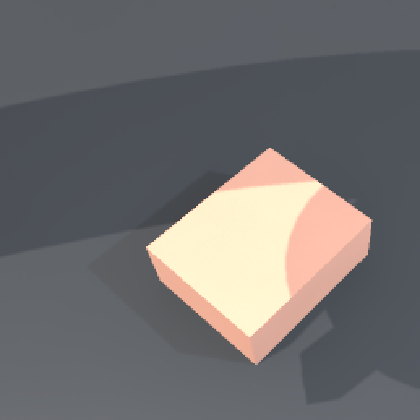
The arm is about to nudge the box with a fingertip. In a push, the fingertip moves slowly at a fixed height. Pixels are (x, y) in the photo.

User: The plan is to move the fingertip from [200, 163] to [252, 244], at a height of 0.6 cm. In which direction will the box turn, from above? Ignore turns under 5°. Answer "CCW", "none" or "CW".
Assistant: none
